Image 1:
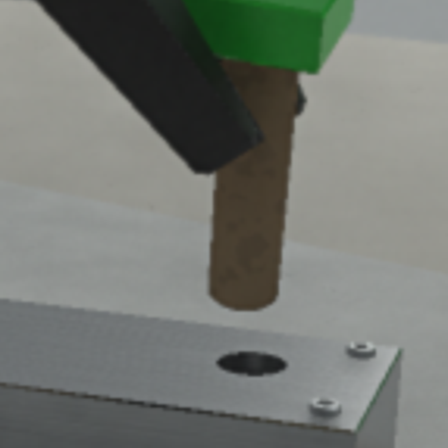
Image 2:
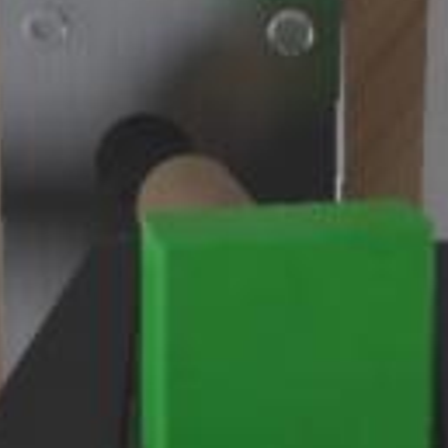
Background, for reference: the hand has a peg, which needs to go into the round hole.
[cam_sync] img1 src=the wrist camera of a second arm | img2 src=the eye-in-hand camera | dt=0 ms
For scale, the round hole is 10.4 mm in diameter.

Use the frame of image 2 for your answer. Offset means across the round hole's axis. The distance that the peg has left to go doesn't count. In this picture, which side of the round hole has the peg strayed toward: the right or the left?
It has strayed toward the right.
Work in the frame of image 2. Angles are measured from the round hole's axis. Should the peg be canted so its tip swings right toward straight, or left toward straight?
Right
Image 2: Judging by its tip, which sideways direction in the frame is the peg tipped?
Left
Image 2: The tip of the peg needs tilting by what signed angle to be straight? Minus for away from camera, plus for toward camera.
+10°
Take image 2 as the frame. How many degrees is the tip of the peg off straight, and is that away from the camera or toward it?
10°, away from the camera
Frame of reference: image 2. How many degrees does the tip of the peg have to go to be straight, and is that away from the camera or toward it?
10°, toward the camera
